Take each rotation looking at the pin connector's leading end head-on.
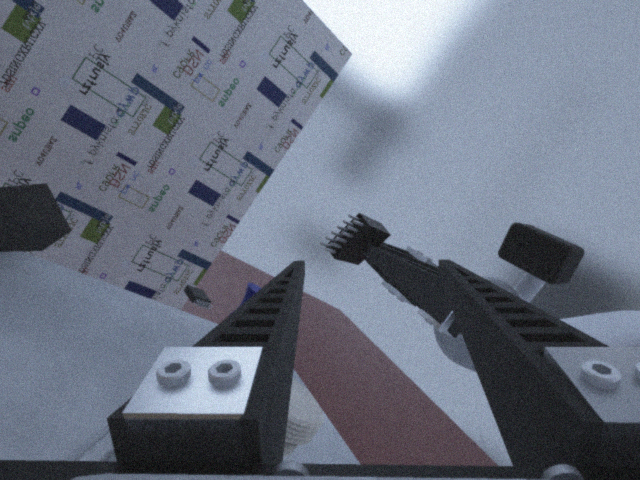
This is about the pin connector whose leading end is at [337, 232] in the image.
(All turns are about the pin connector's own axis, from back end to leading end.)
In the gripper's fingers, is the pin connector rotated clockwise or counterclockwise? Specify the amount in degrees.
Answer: clockwise, 17°

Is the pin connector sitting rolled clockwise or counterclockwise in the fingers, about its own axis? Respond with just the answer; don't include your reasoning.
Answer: clockwise
